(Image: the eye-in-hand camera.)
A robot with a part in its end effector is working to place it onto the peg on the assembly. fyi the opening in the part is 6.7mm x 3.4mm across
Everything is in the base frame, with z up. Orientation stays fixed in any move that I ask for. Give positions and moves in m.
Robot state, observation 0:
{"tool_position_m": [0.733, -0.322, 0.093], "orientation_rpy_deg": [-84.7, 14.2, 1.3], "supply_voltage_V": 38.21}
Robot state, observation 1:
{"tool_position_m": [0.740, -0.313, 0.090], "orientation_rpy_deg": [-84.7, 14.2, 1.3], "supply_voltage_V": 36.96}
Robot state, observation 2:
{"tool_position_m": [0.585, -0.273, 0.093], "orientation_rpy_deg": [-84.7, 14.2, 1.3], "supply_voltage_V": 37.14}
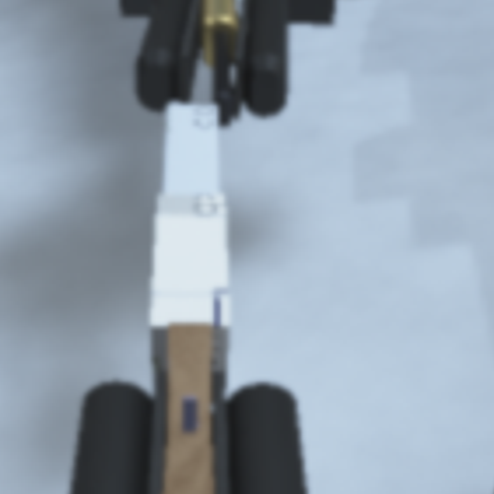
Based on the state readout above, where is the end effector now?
[0.585, -0.273, 0.093]
